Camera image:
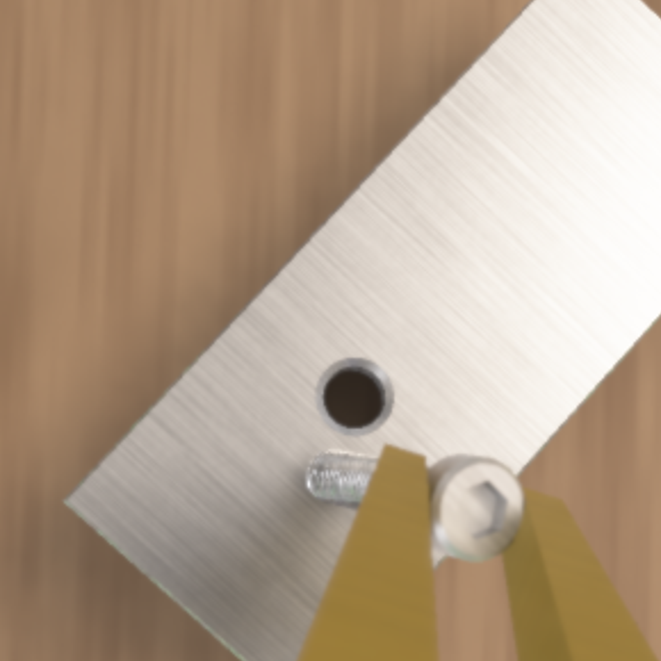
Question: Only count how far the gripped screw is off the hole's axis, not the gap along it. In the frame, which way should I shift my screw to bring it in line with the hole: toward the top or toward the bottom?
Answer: top
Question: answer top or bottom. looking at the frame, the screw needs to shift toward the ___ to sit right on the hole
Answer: top
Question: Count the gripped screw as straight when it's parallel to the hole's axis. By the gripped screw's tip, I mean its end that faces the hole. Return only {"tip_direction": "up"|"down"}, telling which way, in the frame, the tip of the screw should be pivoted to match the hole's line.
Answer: {"tip_direction": "down"}
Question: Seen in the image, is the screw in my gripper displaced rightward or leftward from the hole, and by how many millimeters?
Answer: Leftward, 2.8 mm
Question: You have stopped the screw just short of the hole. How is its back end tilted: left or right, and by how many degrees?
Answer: Right, 19°
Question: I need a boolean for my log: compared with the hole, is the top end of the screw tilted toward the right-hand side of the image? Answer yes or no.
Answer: yes
